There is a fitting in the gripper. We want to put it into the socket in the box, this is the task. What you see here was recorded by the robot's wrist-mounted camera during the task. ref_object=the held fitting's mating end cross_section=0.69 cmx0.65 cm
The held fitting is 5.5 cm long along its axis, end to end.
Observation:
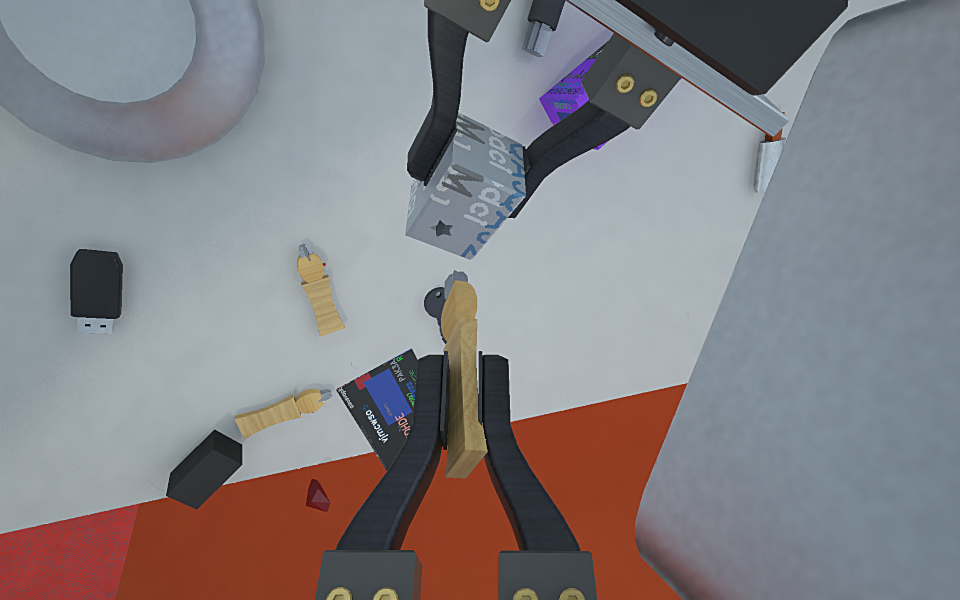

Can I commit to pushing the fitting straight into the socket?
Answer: Not yet. Swing the fitting's back end 4° left and 3° away from the camera, pivoting on its tip. Roll it 11° clockwise, as seen from its back end. Move the fitting 0.5 cm left and 0.2 cm towards the camera. Then guide it straight in.
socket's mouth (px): (442, 229)
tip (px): (456, 274)
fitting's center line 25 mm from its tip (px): (460, 348)
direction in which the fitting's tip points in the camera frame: [-0.06, -0.77, 0.63]
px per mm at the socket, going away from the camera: 2.4
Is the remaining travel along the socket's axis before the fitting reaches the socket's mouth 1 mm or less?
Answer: no
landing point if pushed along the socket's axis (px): (458, 235)
